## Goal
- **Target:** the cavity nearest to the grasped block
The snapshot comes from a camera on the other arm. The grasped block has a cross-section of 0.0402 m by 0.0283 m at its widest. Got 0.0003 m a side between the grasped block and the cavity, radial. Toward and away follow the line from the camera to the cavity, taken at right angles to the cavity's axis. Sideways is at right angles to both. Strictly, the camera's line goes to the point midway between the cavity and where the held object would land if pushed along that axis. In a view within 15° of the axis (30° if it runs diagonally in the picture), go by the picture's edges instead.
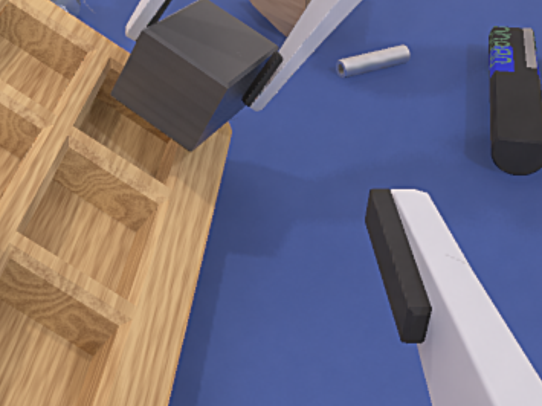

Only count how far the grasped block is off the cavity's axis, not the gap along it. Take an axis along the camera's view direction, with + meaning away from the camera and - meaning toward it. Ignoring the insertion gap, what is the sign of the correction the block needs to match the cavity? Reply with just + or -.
-
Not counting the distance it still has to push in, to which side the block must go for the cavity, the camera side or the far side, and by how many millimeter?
To the camera side, 6.4 mm.
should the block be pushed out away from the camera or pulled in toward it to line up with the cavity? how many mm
pulled in toward the camera, 6.4 mm
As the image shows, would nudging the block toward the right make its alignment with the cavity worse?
Yes
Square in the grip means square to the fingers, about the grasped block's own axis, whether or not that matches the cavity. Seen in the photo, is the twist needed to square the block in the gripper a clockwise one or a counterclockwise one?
It's a counterclockwise twist.
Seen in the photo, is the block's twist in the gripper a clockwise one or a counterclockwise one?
It's a clockwise twist.
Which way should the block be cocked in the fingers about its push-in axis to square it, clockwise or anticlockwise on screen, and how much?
anticlockwise, 29.4°
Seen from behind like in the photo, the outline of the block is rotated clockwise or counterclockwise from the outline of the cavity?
clockwise
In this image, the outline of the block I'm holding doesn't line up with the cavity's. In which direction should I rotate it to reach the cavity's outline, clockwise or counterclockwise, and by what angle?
Counterclockwise, 17.4°.
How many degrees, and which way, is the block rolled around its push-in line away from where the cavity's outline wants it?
17.4° clockwise.
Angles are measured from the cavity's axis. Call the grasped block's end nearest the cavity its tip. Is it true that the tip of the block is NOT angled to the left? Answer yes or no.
yes
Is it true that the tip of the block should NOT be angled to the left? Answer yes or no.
no
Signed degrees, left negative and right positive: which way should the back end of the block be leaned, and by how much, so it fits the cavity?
+7.7°
